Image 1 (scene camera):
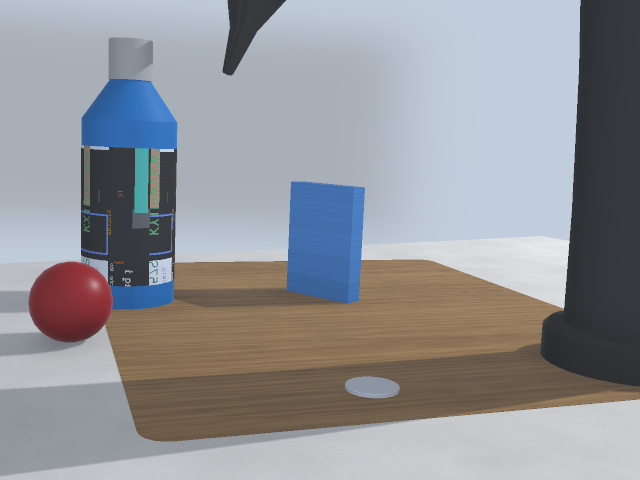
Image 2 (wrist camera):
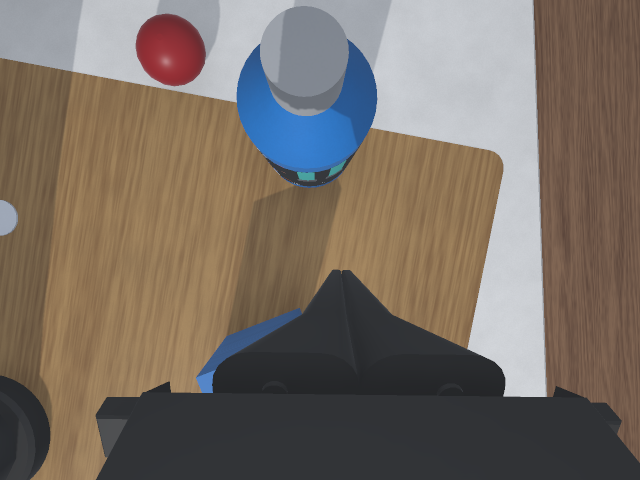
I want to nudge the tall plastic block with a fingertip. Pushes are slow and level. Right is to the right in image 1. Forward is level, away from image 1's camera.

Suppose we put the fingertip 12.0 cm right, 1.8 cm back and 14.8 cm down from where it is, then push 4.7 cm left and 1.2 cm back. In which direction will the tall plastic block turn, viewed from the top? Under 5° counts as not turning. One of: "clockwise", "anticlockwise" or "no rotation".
clockwise
